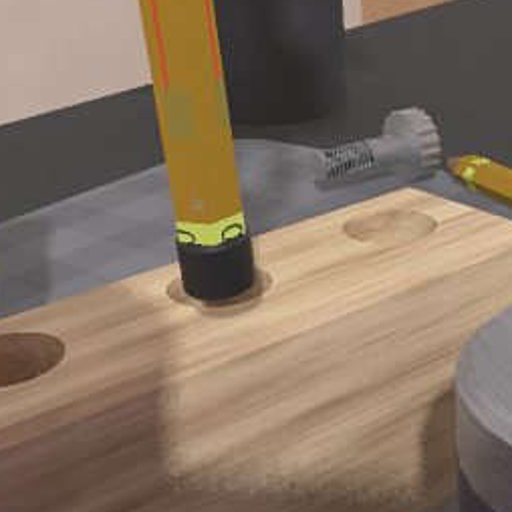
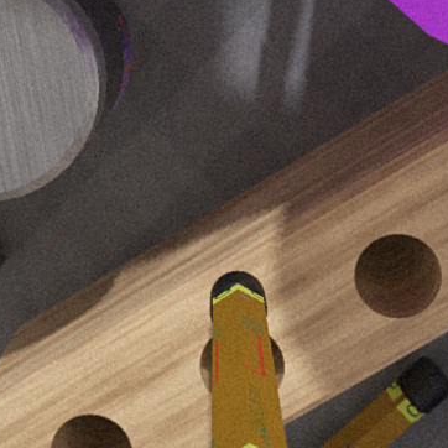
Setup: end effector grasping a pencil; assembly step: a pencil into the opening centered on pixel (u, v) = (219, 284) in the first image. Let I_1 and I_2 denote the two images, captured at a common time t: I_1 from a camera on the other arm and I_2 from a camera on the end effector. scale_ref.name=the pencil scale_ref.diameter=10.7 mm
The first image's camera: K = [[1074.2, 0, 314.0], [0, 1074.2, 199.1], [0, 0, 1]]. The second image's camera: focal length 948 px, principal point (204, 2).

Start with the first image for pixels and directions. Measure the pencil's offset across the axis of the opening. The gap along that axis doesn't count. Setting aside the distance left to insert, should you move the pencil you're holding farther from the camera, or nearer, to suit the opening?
Farther
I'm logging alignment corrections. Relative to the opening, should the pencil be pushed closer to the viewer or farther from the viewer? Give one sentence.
It should be pushed farther from the viewer.
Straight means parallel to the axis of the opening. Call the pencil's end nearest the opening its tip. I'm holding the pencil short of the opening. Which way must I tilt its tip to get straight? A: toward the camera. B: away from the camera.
A
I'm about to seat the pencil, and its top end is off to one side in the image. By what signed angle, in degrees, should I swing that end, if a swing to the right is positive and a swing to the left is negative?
3°
